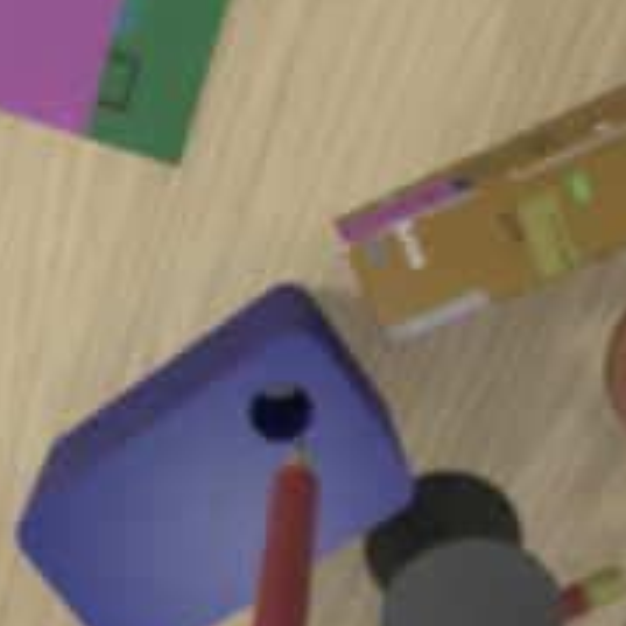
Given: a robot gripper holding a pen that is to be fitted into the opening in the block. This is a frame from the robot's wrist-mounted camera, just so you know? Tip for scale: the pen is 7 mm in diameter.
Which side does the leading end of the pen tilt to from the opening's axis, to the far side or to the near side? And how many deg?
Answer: Near side, 10°
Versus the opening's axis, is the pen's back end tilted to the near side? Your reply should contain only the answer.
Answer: No
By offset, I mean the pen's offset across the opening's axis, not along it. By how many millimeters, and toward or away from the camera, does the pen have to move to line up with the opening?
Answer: 2.6 mm away from the camera.
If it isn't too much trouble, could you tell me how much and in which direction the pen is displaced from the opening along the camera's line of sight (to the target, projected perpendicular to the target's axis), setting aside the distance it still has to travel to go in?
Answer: 2.6 mm toward the camera
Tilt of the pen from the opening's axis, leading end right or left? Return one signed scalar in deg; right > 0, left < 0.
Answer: 6
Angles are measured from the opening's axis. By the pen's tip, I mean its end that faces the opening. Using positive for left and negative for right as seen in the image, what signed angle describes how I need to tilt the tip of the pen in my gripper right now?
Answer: 6°
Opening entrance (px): (281, 412)
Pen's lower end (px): (300, 442)
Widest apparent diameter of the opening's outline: 65 px
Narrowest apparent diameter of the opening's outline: 61 px
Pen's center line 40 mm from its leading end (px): (284, 584)
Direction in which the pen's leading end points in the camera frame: [0.16, -0.54, 0.83]
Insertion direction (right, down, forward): [0.08, -0.38, 0.92]
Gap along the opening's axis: 27.3 mm
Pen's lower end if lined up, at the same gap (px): (285, 460)
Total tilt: 12°
